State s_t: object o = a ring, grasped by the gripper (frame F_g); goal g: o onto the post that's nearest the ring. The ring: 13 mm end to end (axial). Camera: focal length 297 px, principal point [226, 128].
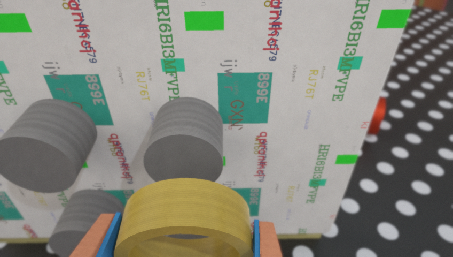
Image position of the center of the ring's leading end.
[188, 215]
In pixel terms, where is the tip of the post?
[183, 165]
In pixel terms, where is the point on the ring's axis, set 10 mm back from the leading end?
[186, 248]
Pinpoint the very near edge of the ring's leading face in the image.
[194, 177]
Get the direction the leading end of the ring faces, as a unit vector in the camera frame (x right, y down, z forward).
[-0.03, -0.68, 0.73]
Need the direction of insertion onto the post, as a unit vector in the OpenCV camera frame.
[-0.01, -0.62, 0.79]
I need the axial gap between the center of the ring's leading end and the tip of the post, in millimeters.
13.0
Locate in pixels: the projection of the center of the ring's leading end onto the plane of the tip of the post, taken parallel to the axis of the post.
[191, 181]
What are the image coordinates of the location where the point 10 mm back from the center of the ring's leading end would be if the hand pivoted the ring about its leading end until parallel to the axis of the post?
[185, 247]
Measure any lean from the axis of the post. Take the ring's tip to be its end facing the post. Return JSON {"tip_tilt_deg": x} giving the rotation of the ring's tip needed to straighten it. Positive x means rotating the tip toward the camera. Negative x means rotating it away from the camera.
{"tip_tilt_deg": -4.4}
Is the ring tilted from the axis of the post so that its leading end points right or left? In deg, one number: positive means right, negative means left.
-1.9
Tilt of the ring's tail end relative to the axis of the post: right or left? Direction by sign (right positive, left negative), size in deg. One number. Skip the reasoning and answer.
1.9
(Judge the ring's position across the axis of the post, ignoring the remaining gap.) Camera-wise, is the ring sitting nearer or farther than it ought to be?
farther
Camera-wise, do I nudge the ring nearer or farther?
nearer
